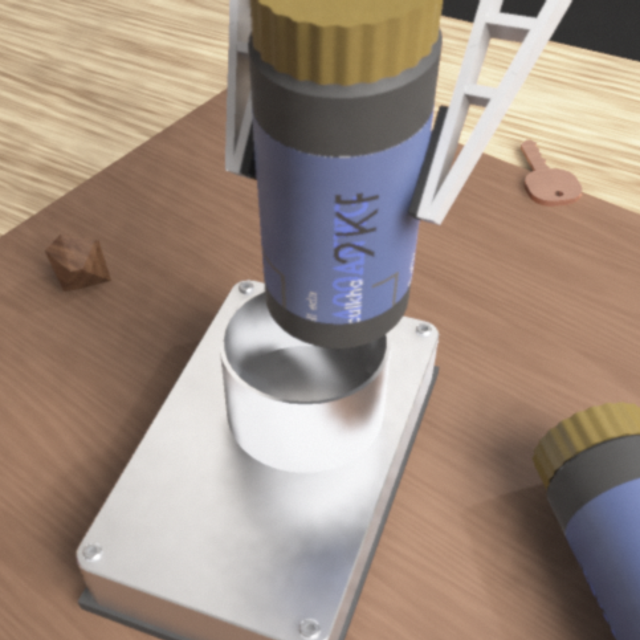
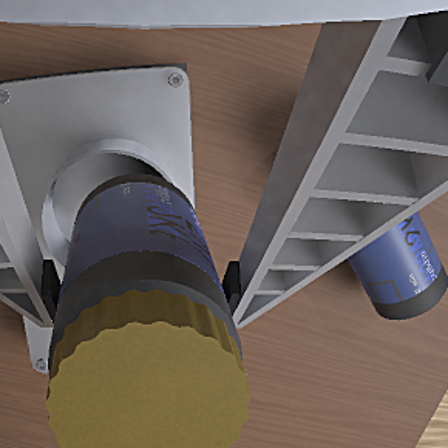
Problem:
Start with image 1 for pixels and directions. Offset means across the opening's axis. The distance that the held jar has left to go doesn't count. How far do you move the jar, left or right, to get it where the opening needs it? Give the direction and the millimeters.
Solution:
8.8 mm left
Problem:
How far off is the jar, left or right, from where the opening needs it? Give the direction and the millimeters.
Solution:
8.8 mm right
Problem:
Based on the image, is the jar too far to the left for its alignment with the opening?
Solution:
No
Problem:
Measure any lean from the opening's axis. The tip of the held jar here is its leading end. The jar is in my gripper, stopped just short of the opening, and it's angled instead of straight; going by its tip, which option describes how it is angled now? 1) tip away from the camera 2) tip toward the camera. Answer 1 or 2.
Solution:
1
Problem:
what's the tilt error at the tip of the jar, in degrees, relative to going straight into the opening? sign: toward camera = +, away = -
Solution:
-4°
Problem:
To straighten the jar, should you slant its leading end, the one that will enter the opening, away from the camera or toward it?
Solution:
toward
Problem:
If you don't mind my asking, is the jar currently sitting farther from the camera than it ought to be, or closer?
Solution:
closer
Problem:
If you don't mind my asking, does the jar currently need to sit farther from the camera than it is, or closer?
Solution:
farther
